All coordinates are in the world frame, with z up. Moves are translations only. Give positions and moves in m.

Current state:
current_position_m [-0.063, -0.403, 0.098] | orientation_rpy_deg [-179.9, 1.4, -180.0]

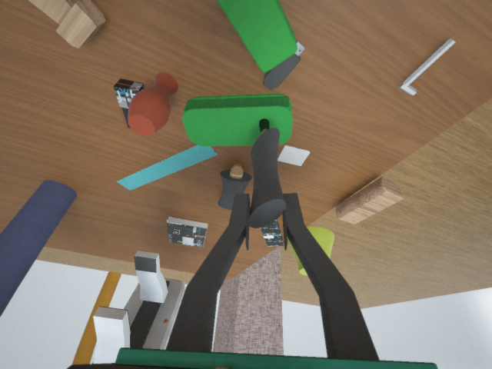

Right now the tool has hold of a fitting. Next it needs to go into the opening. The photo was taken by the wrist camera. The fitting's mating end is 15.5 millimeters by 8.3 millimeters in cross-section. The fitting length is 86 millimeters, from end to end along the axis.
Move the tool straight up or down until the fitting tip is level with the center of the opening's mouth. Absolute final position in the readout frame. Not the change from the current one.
[-0.063, -0.403, 0.094]
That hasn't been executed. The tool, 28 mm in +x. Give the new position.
[-0.035, -0.403, 0.098]
